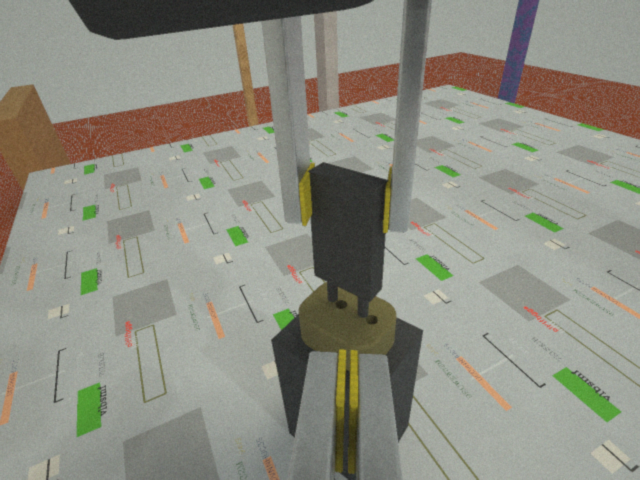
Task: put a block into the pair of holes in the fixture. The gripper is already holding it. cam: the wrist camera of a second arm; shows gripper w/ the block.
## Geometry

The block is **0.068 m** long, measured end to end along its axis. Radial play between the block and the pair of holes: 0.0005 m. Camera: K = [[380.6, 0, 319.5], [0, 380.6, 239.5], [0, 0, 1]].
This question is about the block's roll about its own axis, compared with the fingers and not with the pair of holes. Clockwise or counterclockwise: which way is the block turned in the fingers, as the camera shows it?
clockwise
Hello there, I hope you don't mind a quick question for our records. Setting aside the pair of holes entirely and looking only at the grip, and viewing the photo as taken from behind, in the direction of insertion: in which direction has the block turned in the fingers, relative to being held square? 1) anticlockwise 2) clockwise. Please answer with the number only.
2
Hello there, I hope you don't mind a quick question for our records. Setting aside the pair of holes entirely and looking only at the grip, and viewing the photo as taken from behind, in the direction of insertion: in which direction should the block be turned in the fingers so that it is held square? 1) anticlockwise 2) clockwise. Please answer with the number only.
1
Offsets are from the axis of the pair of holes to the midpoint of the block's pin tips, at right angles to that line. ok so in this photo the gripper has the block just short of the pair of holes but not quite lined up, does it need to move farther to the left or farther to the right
farther to the right
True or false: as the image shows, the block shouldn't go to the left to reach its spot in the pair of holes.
True
